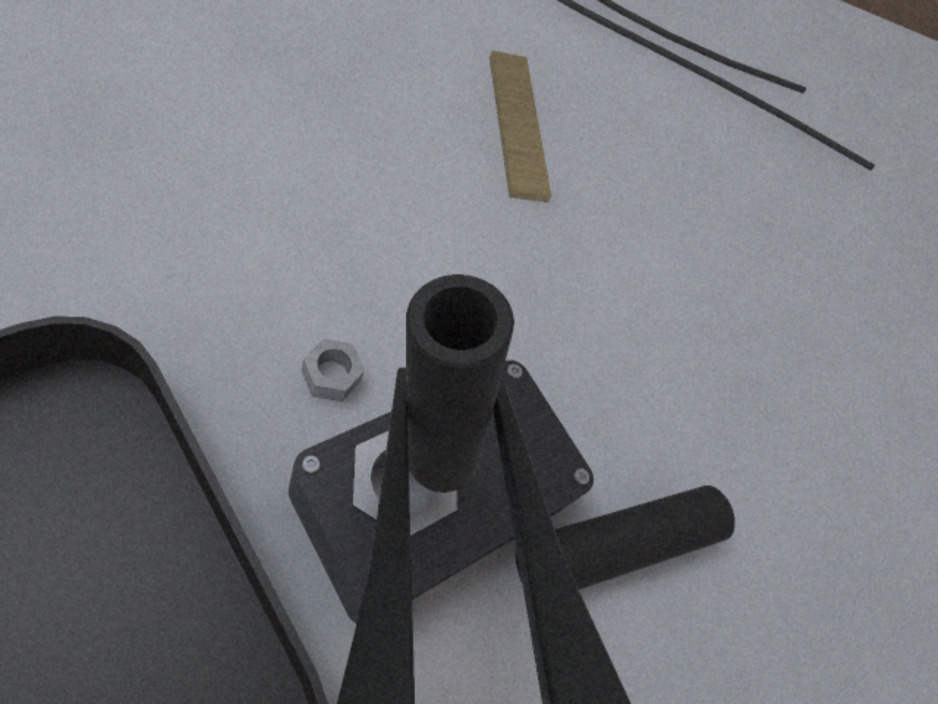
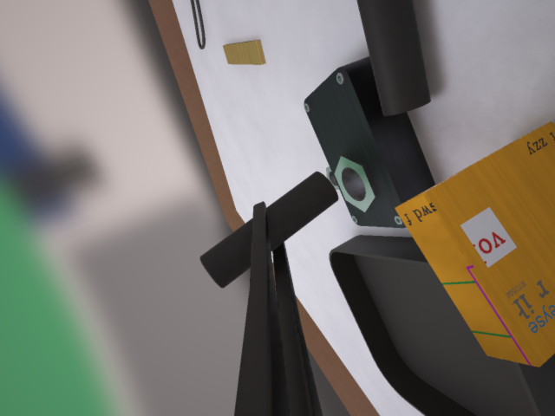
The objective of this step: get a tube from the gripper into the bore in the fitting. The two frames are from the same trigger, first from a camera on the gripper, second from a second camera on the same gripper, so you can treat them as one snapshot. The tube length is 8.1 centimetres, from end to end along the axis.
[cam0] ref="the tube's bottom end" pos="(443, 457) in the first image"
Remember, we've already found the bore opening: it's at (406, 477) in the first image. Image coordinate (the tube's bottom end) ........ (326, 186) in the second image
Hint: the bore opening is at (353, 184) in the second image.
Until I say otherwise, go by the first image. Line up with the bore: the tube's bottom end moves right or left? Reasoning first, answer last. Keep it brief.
Leading end at (443, 457), bore at (406, 477)
Gap along the axis ≈ 18.6 mm
Pushed straight in, it lands at (428, 477)
Its miss has a component of 22.4 px right
Scale that way ≈ 3.08 px/mm
Offset = 22.4 / 3.08 = 7.3 mm
So: Left
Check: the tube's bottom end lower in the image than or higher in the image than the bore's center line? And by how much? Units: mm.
Higher, 0.9 mm
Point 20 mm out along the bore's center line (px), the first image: (420, 456)
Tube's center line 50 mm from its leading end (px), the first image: (452, 385)
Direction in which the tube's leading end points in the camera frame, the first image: [-0.07, 0.47, 0.88]
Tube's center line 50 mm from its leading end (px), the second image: (257, 238)
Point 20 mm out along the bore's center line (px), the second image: (326, 198)
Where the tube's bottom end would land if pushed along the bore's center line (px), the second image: (351, 173)
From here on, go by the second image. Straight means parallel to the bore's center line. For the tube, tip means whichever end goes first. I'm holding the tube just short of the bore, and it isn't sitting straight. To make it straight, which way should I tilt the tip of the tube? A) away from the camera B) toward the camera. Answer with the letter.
A
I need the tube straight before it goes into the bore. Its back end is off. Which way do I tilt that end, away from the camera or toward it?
Toward the camera.
